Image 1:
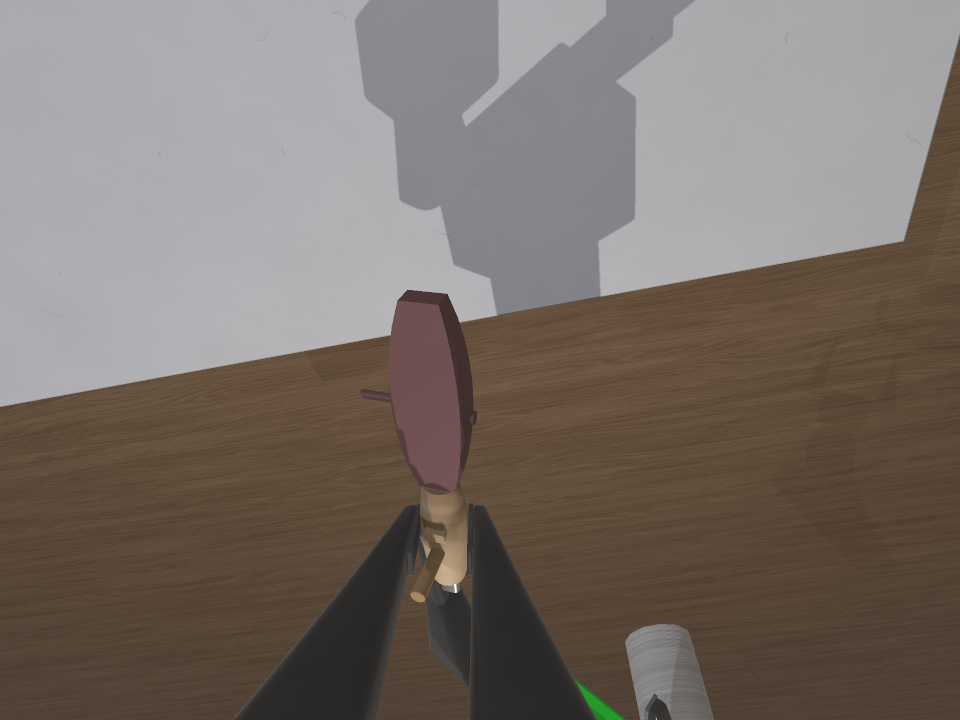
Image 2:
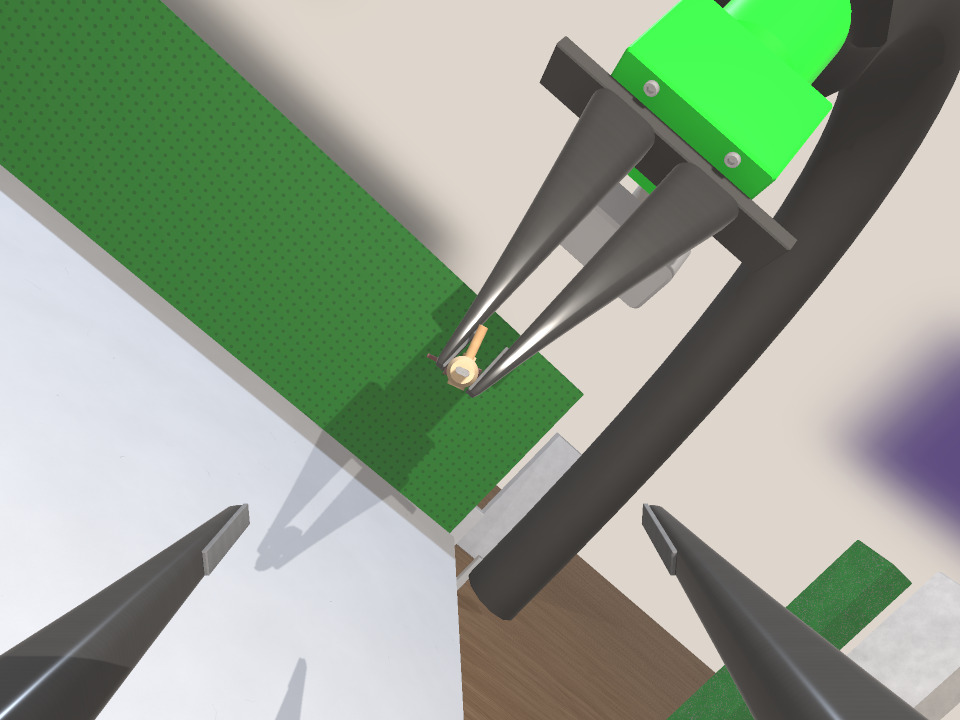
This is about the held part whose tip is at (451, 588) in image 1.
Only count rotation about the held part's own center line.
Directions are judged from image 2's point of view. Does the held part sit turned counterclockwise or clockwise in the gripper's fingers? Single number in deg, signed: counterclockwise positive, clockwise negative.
+17.2

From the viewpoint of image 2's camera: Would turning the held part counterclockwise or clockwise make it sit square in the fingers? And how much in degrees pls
Clockwise, 17.2°
